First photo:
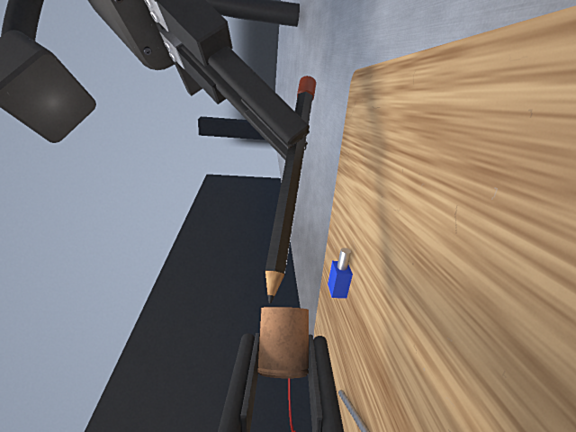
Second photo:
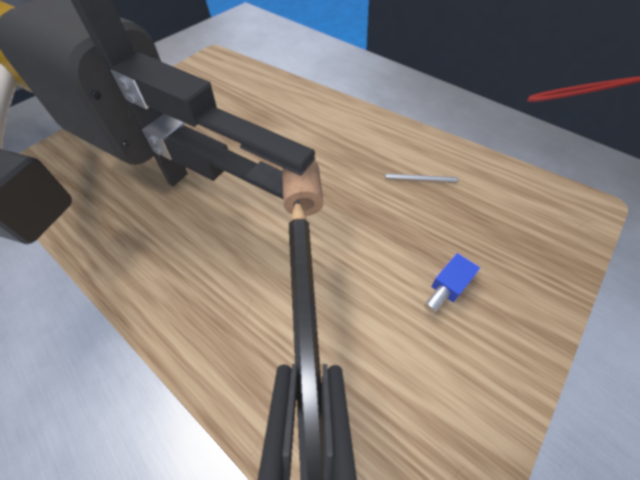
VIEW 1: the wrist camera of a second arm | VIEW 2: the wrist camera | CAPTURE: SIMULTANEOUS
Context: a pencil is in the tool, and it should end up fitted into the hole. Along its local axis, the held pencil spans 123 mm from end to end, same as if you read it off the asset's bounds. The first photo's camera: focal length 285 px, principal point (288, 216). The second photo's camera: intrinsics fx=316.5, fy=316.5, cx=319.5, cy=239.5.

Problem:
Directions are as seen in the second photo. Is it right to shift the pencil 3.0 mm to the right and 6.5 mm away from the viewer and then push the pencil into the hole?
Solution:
No. Swing the pencil's back end 7° toward the viewer, pivoting on its leading end. Then make that move, and guide it straight in.
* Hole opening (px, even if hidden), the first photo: (285, 309)
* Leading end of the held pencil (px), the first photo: (269, 303)
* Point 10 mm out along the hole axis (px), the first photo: (285, 285)
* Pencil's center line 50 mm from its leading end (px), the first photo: (288, 195)
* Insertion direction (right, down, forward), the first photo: [-0.03, 0.93, -0.37]
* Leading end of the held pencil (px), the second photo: (297, 199)
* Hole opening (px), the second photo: (303, 204)
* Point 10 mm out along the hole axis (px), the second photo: (305, 220)
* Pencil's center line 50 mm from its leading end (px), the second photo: (303, 302)
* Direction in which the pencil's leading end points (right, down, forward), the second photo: [-0.08, -0.90, 0.42]
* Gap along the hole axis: 1.9 mm
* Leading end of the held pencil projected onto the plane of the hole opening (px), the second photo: (297, 196)
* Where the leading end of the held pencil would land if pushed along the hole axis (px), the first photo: (269, 308)
